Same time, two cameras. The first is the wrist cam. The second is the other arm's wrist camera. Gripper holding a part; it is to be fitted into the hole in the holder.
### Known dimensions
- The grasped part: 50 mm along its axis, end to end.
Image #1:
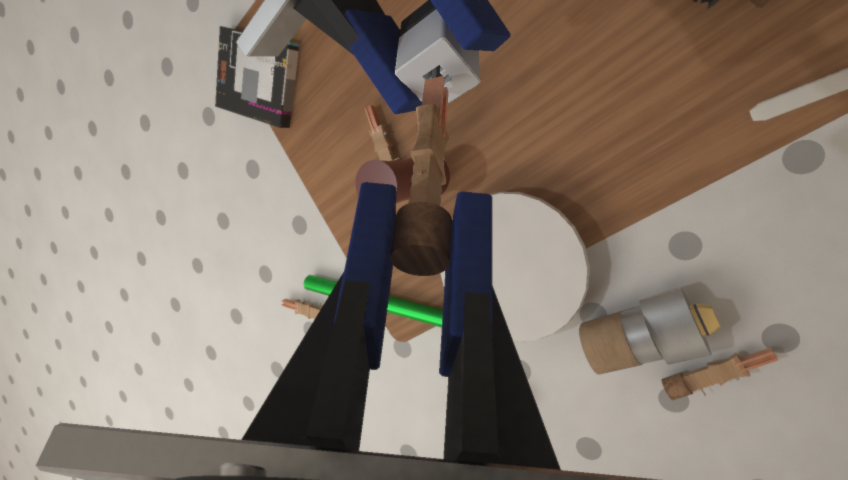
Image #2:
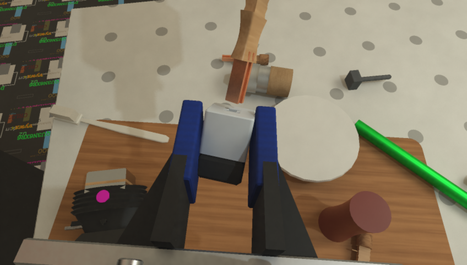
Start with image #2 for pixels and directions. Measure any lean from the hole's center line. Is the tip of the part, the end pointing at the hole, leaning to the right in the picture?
No
